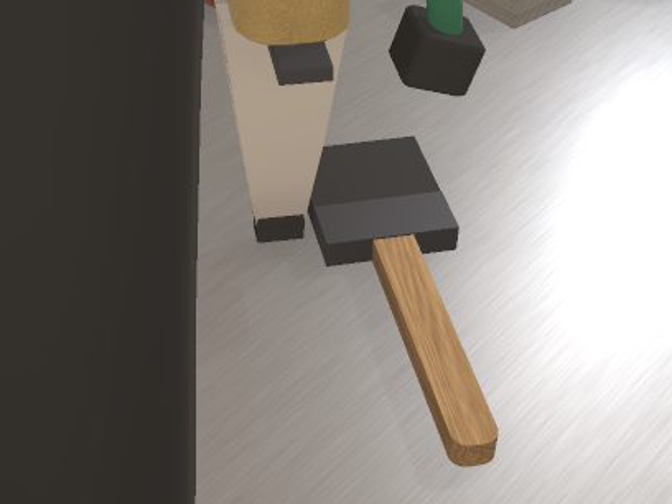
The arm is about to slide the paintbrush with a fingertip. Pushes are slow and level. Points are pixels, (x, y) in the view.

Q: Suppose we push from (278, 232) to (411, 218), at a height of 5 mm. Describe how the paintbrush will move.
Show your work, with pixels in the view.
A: In the view, it goes mostly right.
The center of mass is at (392, 246).
The push's line passes above the center of mass.
Pushing right, above the center of mass, turns it clockwise.
Answer: It slides, and turns clockwise by about 25° (seen from above).
